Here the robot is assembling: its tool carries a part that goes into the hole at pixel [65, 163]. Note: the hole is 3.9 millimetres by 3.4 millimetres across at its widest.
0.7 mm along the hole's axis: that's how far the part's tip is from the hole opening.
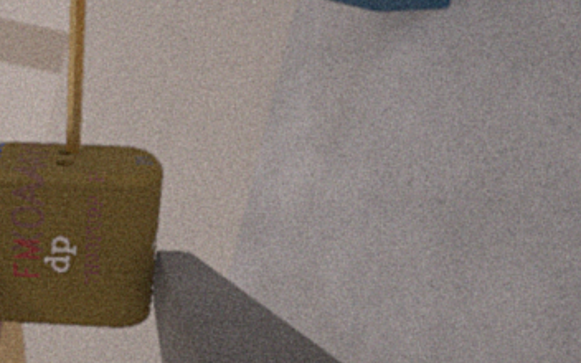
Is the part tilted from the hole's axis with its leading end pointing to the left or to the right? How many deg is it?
0 degrees
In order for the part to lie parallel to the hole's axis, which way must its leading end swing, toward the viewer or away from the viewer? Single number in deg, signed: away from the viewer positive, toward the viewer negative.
0
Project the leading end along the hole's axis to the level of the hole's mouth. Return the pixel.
(73, 155)
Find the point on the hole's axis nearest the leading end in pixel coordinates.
(65, 159)
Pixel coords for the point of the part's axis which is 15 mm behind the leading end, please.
(75, 77)
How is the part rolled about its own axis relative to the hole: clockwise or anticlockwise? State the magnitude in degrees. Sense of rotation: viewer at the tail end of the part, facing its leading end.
Can't tell exactly from this view: somewhere between 20 degrees clockwise and 28 degrees anticlockwise. A closer look or another angle would help.
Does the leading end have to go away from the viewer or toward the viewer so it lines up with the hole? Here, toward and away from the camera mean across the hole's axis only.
Toward
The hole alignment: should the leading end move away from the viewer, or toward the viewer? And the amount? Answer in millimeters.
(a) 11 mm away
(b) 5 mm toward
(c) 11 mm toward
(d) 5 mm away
b
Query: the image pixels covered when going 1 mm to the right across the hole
5.2
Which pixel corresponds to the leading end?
(73, 151)
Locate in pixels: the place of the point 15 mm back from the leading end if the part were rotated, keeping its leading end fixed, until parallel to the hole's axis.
(75, 77)
